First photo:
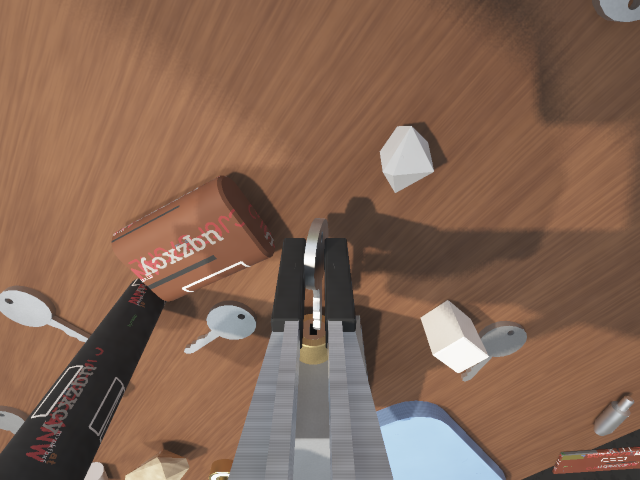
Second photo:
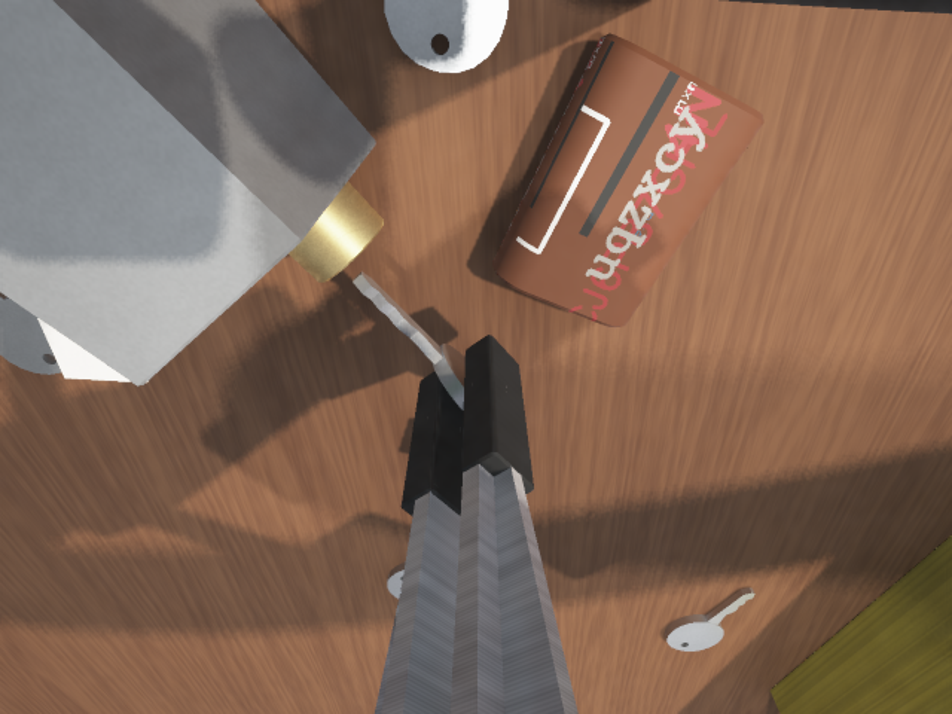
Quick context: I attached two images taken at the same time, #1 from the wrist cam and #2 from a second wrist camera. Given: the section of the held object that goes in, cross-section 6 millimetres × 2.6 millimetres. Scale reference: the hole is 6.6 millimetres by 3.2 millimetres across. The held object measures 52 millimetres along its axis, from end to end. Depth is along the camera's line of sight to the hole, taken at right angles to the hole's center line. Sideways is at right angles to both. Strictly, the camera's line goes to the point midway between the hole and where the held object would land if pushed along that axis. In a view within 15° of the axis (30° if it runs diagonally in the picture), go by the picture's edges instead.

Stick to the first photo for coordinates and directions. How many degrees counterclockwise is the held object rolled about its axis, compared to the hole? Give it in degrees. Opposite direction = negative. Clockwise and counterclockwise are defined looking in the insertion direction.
-12

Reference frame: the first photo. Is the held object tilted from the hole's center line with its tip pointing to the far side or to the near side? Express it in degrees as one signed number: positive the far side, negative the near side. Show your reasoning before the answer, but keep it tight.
Tip at (317, 327)
50 mm back along its center line: (316, 229)
If it were straight, that would be at (316, 229)
The difference has a component of 0.0 px to the far side
At about 1.5 px/mm, that's 0.0 / 1.5 = 0.0 mm
Its back end leans asin(0.0 / 50) = 0° that way
Answer: 0

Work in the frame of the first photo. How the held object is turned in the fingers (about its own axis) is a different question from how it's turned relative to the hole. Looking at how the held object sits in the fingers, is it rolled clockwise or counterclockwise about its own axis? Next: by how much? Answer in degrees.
12° clockwise

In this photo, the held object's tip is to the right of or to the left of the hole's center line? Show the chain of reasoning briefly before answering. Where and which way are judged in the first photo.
Tip at (317, 327), hole at (313, 329)
Gap along the axis ≈ 4.2 mm
Pushed straight in, it lands at (317, 334)
Its miss has a component of 4.2 px right
Scale that way ≈ 2.27 px/mm
Offset = 4.2 / 2.27 = 1.9 mm
Answer: Right

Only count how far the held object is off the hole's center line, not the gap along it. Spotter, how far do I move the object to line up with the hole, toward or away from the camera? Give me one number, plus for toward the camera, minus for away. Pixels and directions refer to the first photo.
-3.1 mm

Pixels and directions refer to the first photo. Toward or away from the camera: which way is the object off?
Toward the camera
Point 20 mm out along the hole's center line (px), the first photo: (312, 295)
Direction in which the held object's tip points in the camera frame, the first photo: [0.00, 0.83, 0.55]
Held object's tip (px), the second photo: (357, 276)
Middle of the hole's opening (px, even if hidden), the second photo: (352, 251)
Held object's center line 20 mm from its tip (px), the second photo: (419, 337)
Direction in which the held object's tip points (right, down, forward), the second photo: [-0.63, -0.65, -0.43]
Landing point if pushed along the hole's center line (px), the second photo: (343, 262)

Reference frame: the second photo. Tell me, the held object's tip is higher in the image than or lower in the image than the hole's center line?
Lower

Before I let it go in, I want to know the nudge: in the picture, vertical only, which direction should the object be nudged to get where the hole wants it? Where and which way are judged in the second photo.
Up
